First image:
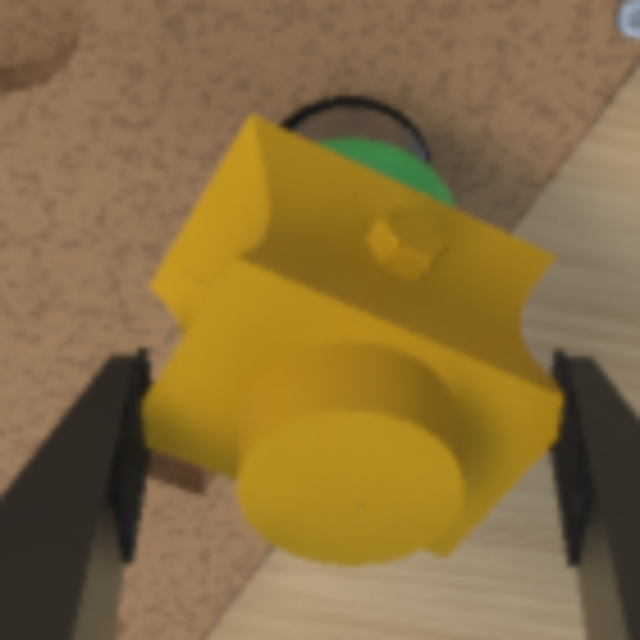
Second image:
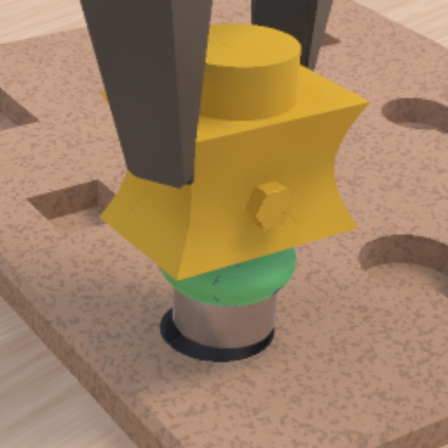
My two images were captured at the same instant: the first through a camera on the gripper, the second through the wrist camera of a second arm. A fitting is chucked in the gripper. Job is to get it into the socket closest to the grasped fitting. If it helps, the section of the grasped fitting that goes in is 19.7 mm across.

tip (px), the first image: (350, 169)
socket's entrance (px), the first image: (345, 170)
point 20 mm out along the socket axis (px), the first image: (352, 260)
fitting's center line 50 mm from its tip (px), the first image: (350, 448)
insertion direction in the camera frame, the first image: [-0.03, -0.61, 0.79]
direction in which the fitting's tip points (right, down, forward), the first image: [0.02, -0.63, 0.77]
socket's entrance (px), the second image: (217, 328)
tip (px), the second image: (223, 321)
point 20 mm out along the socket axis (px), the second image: (221, 238)
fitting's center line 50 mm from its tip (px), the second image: (235, 76)
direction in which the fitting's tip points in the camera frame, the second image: [-0.02, 0.90, 0.44]
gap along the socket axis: 2.4 mm
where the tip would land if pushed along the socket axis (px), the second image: (223, 332)
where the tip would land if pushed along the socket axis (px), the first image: (350, 159)
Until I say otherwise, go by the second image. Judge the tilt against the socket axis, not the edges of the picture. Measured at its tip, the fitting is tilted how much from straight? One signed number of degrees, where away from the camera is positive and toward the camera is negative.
-3°
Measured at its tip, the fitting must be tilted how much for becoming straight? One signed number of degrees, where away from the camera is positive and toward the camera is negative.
+3°
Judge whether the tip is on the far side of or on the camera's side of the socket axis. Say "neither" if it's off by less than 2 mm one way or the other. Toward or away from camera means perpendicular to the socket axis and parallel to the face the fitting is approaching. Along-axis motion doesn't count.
neither
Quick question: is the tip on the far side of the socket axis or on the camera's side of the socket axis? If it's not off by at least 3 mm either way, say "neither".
neither
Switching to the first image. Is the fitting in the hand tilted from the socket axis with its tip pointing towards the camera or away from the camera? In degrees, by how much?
towards, 1°
